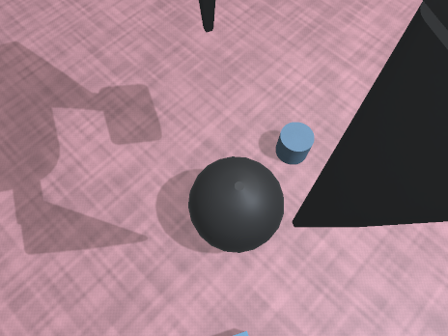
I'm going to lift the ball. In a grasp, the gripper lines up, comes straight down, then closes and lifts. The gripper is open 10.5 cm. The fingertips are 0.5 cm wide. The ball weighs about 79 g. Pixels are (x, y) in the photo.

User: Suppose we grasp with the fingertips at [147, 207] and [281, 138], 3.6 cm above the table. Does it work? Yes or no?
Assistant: No
